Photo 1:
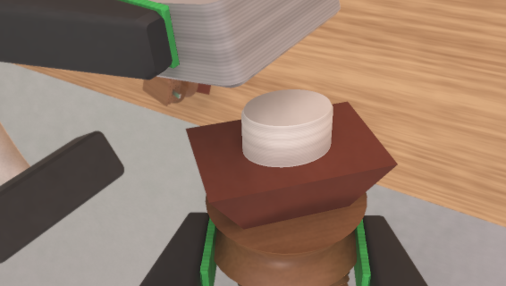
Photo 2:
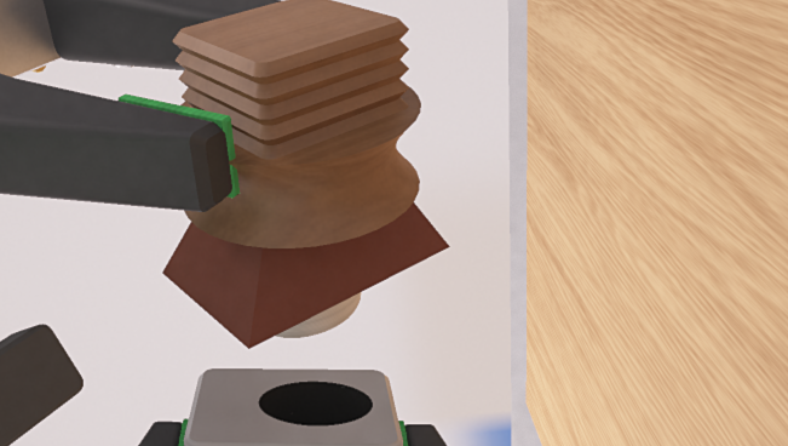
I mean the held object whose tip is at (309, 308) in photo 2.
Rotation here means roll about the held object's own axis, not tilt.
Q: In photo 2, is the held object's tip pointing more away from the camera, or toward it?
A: away

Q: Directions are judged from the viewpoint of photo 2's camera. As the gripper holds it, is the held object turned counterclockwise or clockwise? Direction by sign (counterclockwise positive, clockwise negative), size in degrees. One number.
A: -19

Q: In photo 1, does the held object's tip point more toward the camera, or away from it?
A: toward
